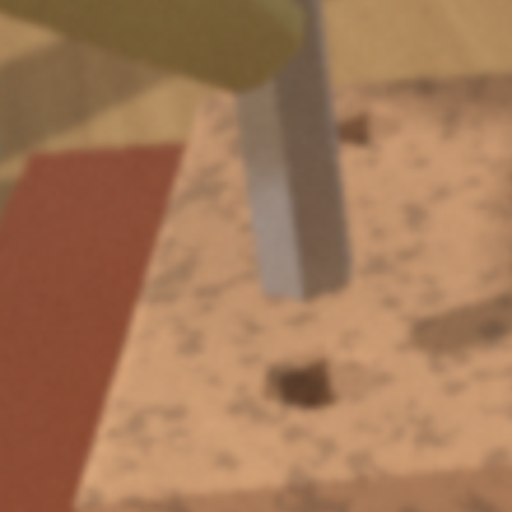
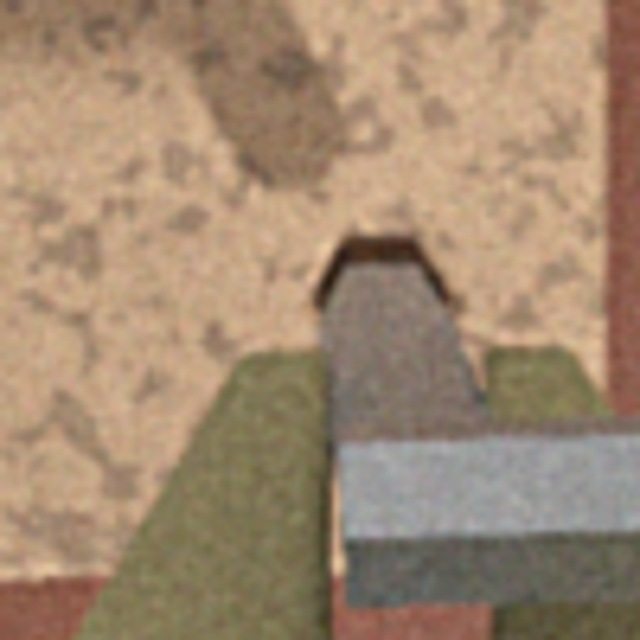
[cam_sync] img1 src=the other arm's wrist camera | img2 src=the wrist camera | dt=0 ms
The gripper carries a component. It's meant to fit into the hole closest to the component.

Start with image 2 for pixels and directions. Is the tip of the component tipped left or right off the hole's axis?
left
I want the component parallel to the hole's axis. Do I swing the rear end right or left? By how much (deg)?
2° left
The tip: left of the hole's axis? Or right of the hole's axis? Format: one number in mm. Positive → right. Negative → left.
0
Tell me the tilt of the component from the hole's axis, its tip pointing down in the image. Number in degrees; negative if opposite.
1
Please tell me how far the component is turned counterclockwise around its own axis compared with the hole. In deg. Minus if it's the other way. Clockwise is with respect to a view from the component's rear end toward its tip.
0
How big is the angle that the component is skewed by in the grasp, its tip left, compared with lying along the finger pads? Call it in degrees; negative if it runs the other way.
3
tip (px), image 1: (308, 280)
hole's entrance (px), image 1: (321, 376)
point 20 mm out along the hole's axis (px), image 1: (288, 133)
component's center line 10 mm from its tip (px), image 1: (292, 159)
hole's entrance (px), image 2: (380, 298)
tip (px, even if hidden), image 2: (383, 323)
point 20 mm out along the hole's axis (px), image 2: (383, 367)
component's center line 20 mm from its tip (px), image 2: (404, 397)
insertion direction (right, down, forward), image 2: [0.01, -0.21, 0.98]
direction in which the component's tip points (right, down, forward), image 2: [-0.03, -0.20, 0.98]
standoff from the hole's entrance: 8 mm
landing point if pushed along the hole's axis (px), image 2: (382, 297)
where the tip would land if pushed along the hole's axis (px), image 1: (321, 377)
